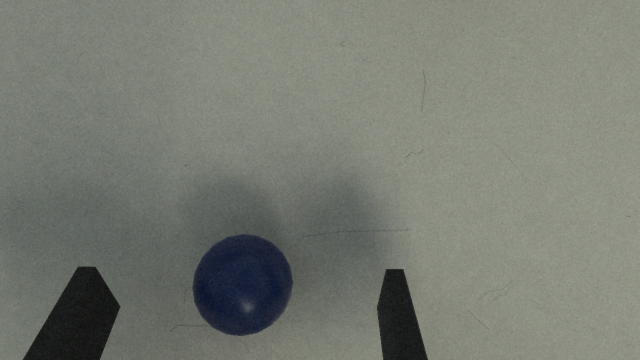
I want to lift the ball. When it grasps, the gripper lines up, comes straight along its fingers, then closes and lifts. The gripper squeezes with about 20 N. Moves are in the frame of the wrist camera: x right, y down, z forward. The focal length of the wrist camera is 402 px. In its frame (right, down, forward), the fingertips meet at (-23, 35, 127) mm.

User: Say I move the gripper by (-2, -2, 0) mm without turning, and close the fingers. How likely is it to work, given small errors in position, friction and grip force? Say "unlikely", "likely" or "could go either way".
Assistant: likely
